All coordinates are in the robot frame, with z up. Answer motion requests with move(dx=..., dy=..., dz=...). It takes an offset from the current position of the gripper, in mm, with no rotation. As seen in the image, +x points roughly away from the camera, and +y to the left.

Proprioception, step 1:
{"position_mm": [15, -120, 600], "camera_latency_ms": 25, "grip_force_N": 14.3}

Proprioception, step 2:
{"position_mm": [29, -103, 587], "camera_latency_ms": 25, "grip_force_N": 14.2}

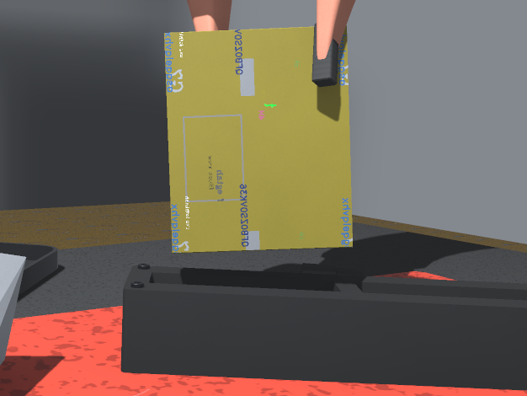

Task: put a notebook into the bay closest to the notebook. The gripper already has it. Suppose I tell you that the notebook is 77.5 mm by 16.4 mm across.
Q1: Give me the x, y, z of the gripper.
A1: [29, -103, 587]
